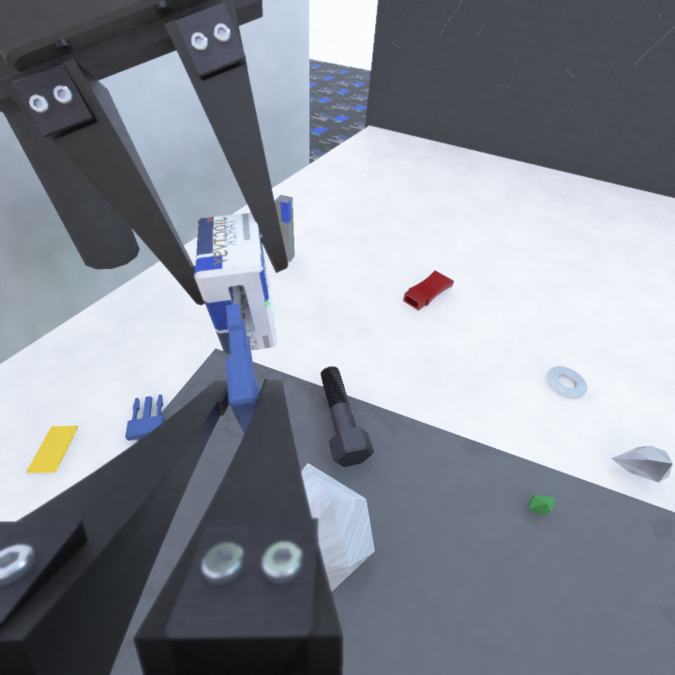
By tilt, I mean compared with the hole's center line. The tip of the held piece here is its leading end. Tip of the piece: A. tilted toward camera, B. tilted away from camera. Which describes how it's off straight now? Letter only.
A
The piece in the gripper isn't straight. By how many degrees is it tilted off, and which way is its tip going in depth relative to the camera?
4°, tip toward the camera
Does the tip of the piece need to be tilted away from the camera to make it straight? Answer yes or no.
yes
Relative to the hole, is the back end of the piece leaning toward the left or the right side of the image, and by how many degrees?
Toward the right side, 3 degrees
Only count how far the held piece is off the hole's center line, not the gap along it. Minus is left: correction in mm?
2 mm
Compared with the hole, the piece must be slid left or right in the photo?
Right
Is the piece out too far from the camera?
Yes
